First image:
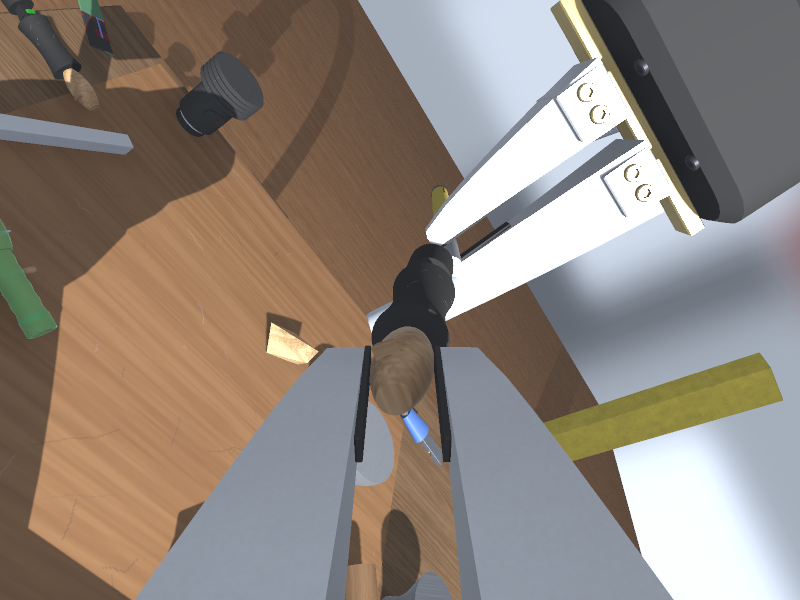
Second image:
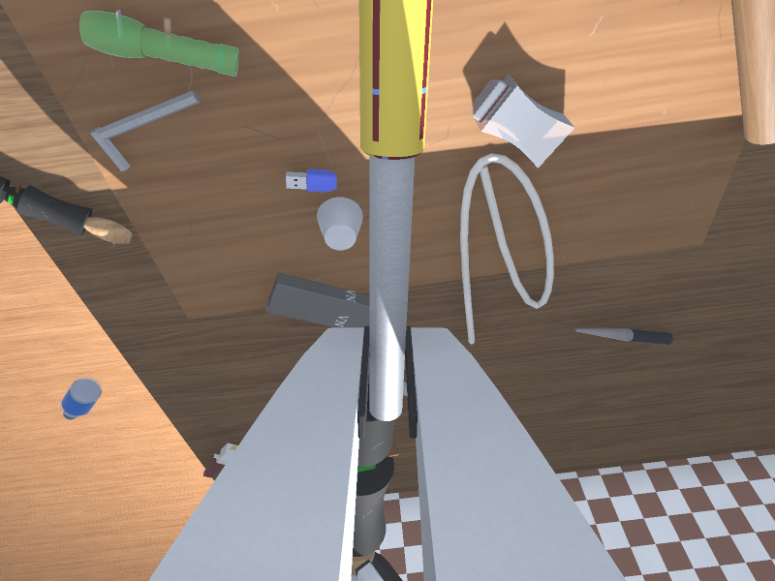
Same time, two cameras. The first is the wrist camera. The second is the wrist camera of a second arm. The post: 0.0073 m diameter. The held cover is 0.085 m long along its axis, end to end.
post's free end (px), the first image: (451, 267)
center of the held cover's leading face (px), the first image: (431, 265)
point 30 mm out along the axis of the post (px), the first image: (456, 297)
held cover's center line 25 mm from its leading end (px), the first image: (424, 289)
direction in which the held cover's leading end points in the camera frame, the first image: [0.14, -0.35, 0.93]
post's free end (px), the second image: (385, 408)
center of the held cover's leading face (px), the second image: (365, 395)
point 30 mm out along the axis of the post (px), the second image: (383, 492)
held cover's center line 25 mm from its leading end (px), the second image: (361, 459)
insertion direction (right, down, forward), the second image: [0.02, -0.85, -0.53]
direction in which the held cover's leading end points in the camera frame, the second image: [0.07, -0.80, -0.59]
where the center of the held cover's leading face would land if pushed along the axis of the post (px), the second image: (365, 392)
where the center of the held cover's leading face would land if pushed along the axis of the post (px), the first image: (431, 264)
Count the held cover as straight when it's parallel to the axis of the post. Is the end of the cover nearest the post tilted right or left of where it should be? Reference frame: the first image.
right
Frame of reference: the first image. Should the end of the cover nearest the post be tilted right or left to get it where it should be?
left
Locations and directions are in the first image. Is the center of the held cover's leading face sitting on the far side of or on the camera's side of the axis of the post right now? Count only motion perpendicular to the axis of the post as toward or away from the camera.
camera's side
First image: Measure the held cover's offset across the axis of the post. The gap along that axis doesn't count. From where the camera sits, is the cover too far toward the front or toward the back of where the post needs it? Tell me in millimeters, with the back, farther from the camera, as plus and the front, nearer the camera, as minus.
-1.7 mm
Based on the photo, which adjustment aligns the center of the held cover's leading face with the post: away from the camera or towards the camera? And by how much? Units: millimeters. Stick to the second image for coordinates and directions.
5.0 mm towards
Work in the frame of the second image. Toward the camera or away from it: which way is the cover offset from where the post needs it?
Away
